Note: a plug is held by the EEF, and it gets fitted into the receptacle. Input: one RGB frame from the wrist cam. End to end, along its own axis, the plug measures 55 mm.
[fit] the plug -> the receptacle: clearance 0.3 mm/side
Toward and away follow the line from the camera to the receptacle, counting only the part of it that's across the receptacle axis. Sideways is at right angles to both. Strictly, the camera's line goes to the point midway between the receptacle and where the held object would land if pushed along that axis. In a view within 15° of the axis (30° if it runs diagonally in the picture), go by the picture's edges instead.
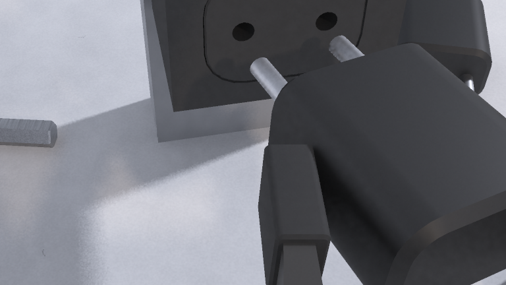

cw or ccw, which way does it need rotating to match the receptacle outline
ccw
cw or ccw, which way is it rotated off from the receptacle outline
cw
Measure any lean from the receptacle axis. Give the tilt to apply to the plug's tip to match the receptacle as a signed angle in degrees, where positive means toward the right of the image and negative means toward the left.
+14°
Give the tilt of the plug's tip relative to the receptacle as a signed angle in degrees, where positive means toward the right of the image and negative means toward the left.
-14°
